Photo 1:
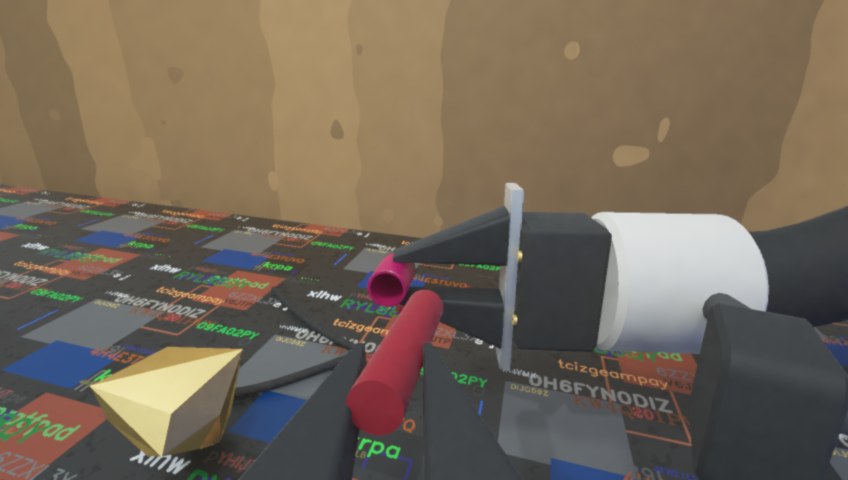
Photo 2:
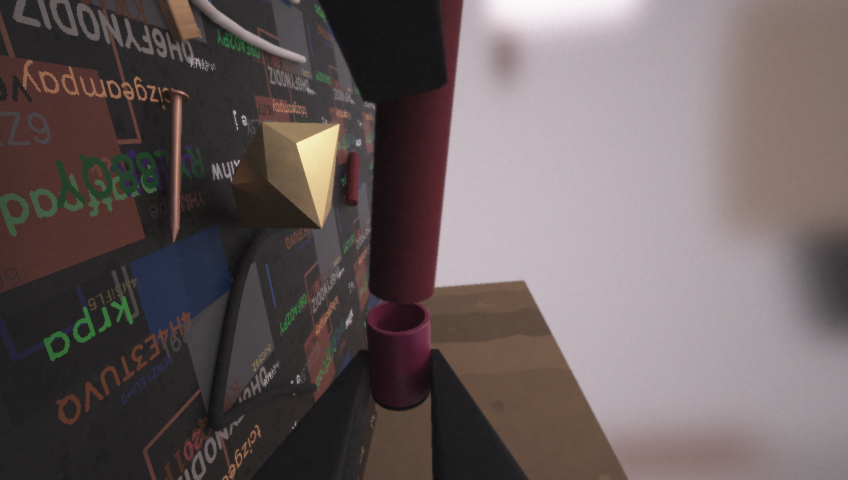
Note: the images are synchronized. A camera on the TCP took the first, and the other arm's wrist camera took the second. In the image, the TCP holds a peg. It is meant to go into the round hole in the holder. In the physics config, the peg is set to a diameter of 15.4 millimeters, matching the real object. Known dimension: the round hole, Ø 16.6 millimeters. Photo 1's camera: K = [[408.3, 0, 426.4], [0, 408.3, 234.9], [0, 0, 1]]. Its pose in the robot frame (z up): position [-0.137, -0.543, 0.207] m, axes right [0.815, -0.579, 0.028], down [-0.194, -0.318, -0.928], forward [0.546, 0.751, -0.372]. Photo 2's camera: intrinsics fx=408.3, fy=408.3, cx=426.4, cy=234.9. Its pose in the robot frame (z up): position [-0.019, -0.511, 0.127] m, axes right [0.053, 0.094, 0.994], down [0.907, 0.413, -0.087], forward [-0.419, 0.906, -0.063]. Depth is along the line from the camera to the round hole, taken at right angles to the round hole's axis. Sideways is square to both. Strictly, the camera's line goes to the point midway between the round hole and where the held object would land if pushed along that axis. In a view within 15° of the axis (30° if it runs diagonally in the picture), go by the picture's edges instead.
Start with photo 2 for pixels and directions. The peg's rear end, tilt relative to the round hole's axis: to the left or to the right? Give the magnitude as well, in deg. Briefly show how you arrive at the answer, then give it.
Leading end at (401, 287)
30 mm back along its center line: (410, 158)
If it were straight, that would be at (397, 159)
The difference has a component of 13.7 px to the right
At about 4.83 px/mm, that's 13.7 / 4.83 = 2.8 mm
Its rear end leans asin(2.8 / 30) = 5° that way, so its leading end points to the left
Final answer: right, 5 degrees

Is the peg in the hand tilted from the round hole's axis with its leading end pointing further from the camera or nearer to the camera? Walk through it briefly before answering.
Leading end at (401, 287)
30 mm back along its center line: (410, 158)
If it were straight, that would be at (397, 159)
The difference has a component of 1.0 px further from the camera
At about 0.99 px/mm, that's 1.0 / 0.99 = 1.0 mm
Its rear end leans asin(1.0 / 30) = 2° that way, so its leading end points nearer to the camera
Final answer: nearer

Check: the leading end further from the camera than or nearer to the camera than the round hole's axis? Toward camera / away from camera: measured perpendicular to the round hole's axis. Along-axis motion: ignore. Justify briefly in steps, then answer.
Photo 2: leading end at (401, 287), round hole at (398, 315)
Photo 1: leading end at (425, 306), round hole at (386, 289)
Let g be the gap along the axis, d the offset away from photo 2's camera, and s the offset to the right in photo 2
s ≈ 1.2 mm
In photo 2 it looks 6.4 mm out along the axis: 0.84 g + 0.55 d = 6.4
In photo 1 it looks 18.3 mm across the axis (right is positive): -0.84 d - 0.54 s = 18.3
Solving: g = 22.4 mm, d = -22.6 mm
Final answer: nearer
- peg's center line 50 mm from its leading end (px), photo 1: (397, 363)
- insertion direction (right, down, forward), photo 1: [0.13, -0.27, 0.95]
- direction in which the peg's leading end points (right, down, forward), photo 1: [0.17, -0.18, 0.97]
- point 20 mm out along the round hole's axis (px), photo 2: (395, 256)
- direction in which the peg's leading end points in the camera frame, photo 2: [-0.08, 0.94, 0.34]
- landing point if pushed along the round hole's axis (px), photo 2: (404, 364)
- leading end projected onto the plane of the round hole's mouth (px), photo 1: (432, 286)

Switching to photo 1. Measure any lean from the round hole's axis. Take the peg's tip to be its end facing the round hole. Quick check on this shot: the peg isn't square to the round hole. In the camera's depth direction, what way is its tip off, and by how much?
Away from the camera, 4°

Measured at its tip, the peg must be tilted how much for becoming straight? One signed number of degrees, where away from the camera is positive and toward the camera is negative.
-4°

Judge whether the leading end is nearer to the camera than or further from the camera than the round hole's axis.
nearer

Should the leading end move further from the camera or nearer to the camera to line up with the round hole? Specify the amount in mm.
further, 11.2 mm
